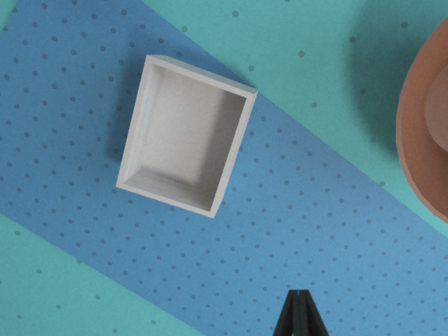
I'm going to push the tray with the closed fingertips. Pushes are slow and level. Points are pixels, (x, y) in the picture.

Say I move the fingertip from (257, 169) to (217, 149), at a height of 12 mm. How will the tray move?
It slides along with almost no turn.
